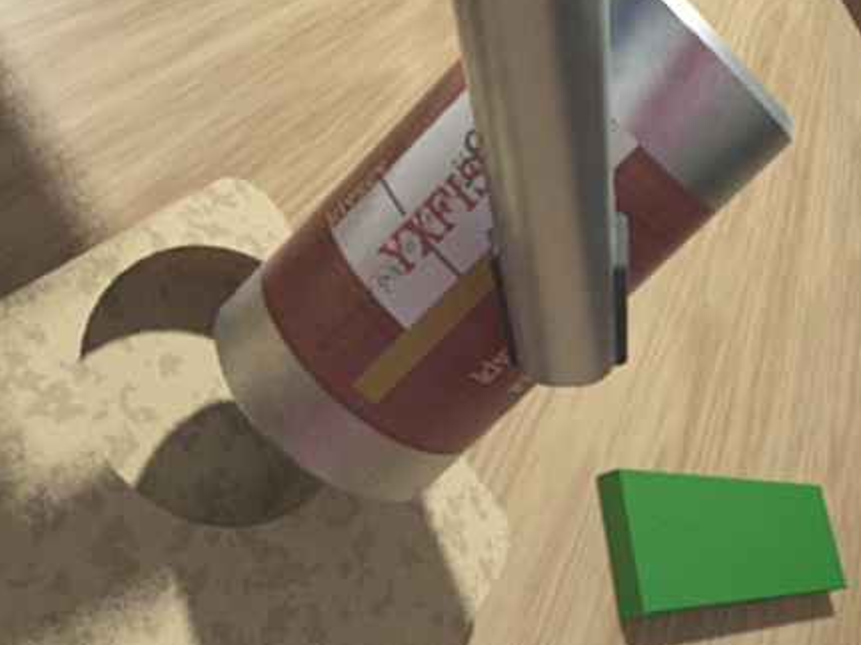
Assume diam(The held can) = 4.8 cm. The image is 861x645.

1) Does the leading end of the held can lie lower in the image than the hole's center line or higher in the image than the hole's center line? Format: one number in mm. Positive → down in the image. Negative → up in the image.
10.5

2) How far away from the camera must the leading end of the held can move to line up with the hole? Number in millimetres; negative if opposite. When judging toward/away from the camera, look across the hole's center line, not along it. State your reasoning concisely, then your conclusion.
Leading end at [327, 398], hole at [231, 379]
Gap along the axis ≈ 10.8 mm
Pushed straight in, it lands at [289, 416]
Its miss has a component of 35.3 px away from the camera
Scale that way ≈ 4.77 px/mm
Offset = 35.3 / 4.77 = 7.4 mm
So: -7.4

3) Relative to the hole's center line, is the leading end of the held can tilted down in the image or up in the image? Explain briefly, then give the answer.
Leading end at [327, 398]
50 mm back along its center line: [520, 204]
If it were straight, that would be at [536, 302]
The difference has a component of 95.6 px up in the image
At about 6.21 px/mm, that's 95.6 / 6.21 = 15.4 mm
Its back end leans asin(15.4 / 50) = 18° that way, so its leading end points down in the image
So: down

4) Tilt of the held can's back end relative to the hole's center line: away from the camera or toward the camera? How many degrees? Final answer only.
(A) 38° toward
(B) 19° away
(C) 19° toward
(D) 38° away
B
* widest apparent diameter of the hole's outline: 295 px
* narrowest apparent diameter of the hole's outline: 258 px
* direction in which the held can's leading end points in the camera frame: [-0.71, 0.68, 0.16]
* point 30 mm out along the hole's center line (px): [341, 322]
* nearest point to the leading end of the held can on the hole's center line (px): [268, 360]
